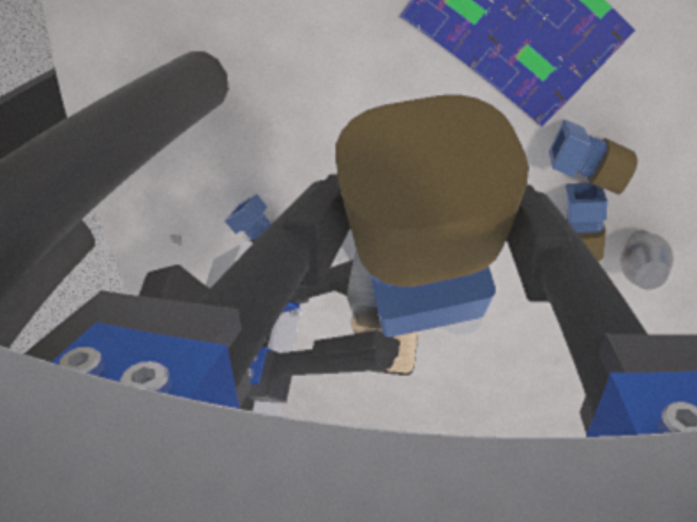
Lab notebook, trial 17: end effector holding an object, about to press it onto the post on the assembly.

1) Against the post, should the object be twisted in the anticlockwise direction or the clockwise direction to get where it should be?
clockwise
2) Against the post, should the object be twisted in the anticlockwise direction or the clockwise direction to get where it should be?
clockwise
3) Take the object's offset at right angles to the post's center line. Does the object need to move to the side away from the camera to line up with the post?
Yes
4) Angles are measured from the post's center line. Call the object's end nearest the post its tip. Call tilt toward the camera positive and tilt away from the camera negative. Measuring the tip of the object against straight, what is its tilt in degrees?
-2°
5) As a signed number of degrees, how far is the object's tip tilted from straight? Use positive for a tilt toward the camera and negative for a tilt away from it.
-2°
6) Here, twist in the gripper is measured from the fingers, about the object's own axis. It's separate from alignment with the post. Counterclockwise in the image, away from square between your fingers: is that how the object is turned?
Yes
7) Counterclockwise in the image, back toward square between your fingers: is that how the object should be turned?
No
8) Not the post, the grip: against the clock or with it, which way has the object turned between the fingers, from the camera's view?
against
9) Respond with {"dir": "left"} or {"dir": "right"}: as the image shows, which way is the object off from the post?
{"dir": "right"}
